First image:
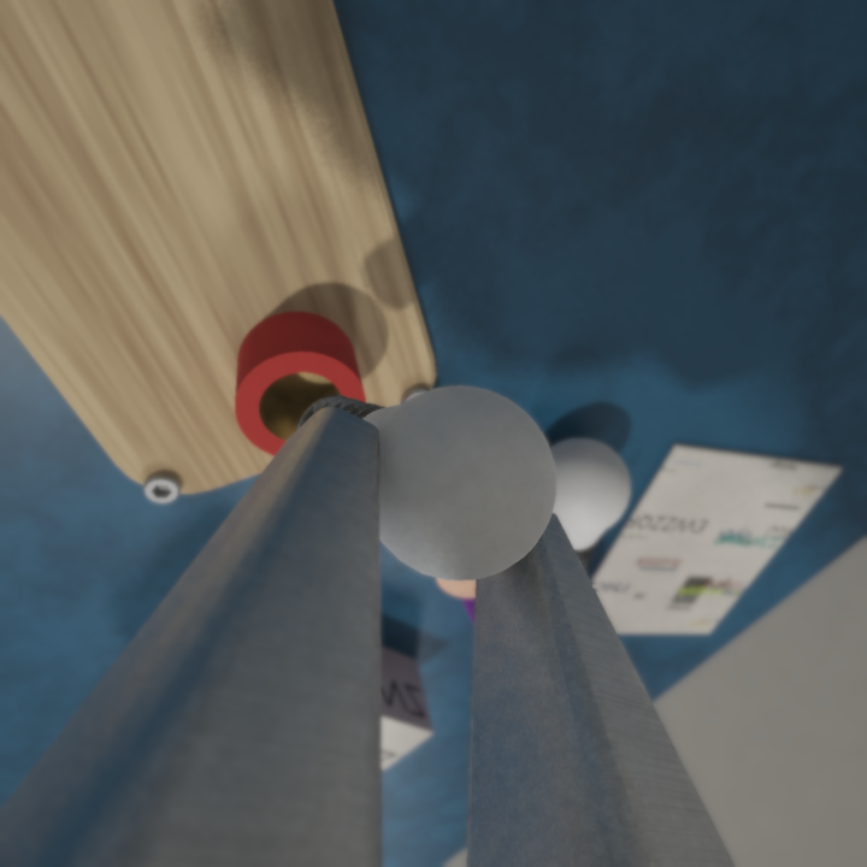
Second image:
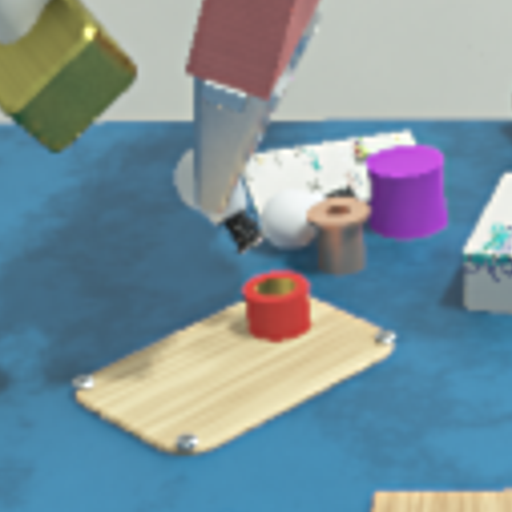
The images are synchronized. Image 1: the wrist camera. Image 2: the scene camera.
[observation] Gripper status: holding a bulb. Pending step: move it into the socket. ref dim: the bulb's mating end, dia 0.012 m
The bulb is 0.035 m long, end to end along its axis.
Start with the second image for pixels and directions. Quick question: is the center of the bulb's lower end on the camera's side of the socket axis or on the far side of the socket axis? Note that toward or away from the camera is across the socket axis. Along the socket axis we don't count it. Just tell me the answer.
Far side

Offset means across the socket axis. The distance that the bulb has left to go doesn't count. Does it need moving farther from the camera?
No.

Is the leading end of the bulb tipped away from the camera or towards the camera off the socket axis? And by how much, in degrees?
23.0° towards

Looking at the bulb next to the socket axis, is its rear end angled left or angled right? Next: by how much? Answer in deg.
26.8° left

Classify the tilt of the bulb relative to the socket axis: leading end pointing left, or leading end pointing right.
Right
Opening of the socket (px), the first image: (302, 409)
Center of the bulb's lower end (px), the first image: (330, 436)
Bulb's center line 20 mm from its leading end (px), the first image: (427, 470)
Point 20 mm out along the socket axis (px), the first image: (310, 491)
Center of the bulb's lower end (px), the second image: (252, 245)
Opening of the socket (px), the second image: (275, 287)
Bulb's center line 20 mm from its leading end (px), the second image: (217, 192)
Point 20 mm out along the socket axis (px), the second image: (269, 230)
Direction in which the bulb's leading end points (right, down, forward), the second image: [0.54, 0.83, 0.15]
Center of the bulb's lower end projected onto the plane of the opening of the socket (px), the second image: (257, 286)
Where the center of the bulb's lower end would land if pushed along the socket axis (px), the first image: (322, 381)
